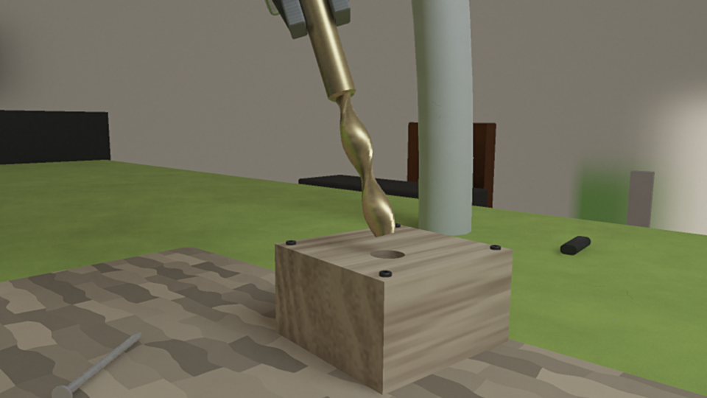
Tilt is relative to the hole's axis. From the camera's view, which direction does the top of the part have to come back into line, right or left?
Right
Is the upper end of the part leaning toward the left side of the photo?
Yes
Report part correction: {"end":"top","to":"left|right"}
{"end":"top","to":"right"}
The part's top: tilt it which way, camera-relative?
Toward the camera.
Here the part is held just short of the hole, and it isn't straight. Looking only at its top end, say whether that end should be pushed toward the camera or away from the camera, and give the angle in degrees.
Toward the camera, 10.1°
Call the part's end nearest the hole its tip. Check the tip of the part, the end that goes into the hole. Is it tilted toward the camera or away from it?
Toward the camera
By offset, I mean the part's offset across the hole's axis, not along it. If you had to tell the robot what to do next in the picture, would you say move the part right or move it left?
I'd say move it right.
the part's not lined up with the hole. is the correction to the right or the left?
to the right
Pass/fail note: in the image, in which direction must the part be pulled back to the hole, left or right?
Right
